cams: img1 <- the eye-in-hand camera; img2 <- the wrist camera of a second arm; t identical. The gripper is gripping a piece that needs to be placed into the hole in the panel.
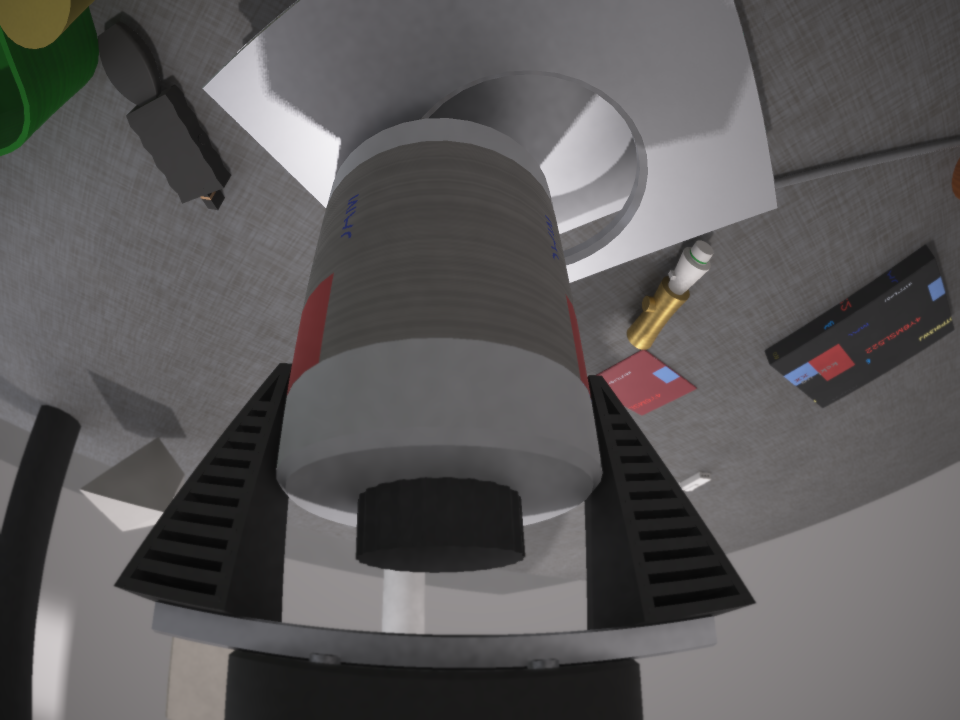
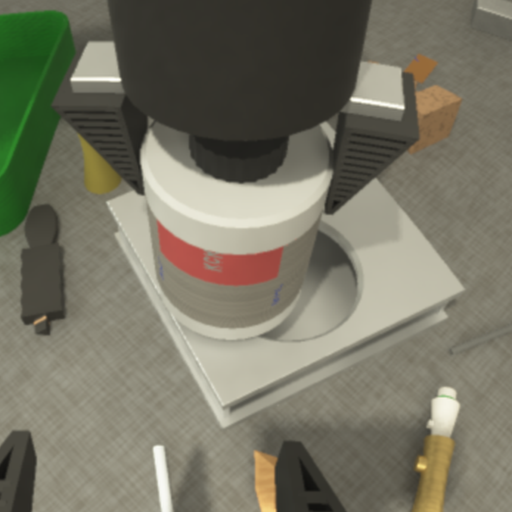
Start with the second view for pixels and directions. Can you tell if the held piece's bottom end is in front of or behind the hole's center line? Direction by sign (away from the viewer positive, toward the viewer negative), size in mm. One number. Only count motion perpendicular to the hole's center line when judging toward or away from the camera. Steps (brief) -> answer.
The second view: leading end at [229, 276], hole at [284, 271]
The first view: leading end at [440, 208], hole at [525, 185]
Let g be the gap along the axis, d the offset away from the second view's camera, and s the offset to the right in the second view
s ≈ -24.8 mm
In the second view it looks -5.8 mm out along the axis: 0.57 g + 0.82 d + 0.06 s = -5.8
In the first view it looks 3.2 mm out along the axis: 0.58 g - 0.8 d + 0.18 s = 3.2
Solving: g = 3.0 mm, d = -7.4 mm
=> -7.4
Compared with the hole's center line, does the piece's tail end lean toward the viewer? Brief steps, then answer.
If it were straight, the piece would be seen about 34° from end-on
It's seen about 31° from end-on
Its tail end leans 34 - 31 = 3° toward the viewer, so its leading end points away from the viewer
=> yes
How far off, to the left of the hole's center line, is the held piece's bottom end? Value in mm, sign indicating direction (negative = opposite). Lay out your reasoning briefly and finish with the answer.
Leading end at [229, 276], hole at [284, 271]
Gap along the axis ≈ 3.1 mm
Pushed straight in, it lands at [229, 280]
Its miss has a component of 54.6 px to the left
Scale that way ≈ 2.2 px/mm
Offset = 54.6 / 2.2 = 24.8 mm
=> 24.8
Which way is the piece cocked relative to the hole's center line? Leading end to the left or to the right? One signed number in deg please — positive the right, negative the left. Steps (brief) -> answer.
Leading end at [229, 276]
50 mm back along its center line: [233, 210]
If it were straight, that would be at [230, 205]
The difference has a component of 4.3 px to the right
At about 2.63 px/mm, that's 4.3 / 2.63 = 1.6 mm
Its tail end leans asin(1.6 / 50) = 2° that way, so its leading end points to the left
=> -2
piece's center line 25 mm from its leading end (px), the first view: [439, 270]
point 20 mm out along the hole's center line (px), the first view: [531, 228]
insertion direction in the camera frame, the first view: [-0.01, -0.82, 0.57]
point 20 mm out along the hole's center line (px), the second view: [288, 246]
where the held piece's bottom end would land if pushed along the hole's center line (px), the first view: [440, 202]
